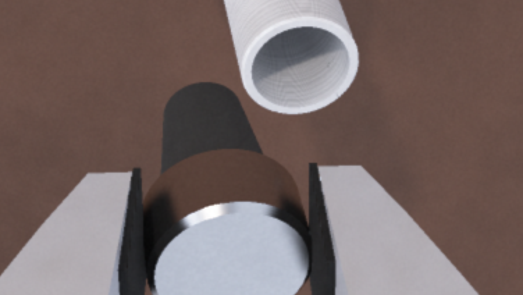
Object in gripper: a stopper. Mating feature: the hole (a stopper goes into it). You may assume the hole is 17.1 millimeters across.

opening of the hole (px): (300, 68)
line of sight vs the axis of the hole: 37°
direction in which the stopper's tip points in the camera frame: [-0.19, -0.56, 0.80]
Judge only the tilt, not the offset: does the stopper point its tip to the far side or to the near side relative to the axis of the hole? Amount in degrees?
far side, 1°
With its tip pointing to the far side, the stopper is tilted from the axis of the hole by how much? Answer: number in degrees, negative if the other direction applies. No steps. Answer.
1
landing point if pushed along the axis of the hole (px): (195, 72)
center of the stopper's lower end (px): (202, 113)
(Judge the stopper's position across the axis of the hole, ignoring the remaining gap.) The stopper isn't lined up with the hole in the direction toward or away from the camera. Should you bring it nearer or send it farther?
Farther
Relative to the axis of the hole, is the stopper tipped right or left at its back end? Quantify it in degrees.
right, 1°
